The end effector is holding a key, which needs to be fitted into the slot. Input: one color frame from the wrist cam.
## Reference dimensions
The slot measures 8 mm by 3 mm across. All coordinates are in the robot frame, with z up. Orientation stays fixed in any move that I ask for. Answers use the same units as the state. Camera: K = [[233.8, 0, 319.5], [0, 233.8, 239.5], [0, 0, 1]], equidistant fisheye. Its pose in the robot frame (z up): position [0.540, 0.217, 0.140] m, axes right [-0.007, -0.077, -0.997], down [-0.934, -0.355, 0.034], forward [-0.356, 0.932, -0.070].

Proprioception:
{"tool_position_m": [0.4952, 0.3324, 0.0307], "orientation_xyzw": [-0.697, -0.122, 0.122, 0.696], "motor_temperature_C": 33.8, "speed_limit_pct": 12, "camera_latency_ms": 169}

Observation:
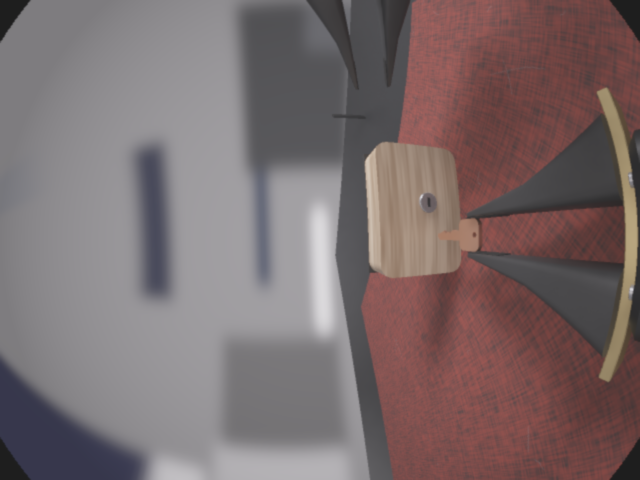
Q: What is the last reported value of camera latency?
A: 169 ms
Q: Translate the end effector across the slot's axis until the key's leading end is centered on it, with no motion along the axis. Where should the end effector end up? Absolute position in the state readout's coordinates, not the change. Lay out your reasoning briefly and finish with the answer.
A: Now at [0.4952, 0.3324, 0.0307]
Move by [0.0259, 0.0093, 0.0046]
x: 0.4952 + 0.0259 = 0.5211
y: 0.3324 + 0.0093 = 0.3417
z: 0.0307 + 0.0046 = 0.0353
Answer: [0.5211, 0.3417, 0.0353]
